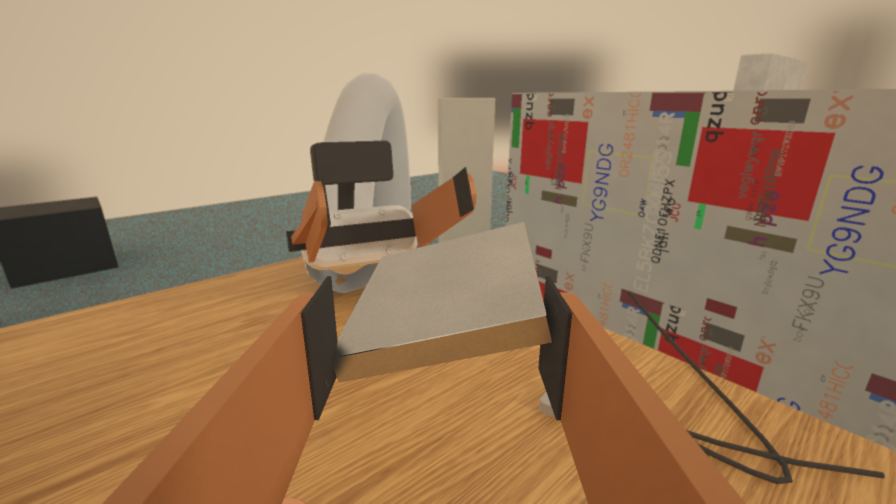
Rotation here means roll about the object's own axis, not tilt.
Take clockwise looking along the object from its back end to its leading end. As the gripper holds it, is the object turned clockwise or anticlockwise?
Anticlockwise
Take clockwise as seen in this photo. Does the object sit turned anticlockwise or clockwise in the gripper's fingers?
Anticlockwise
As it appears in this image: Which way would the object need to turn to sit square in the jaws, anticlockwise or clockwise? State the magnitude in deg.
Clockwise, 17 deg
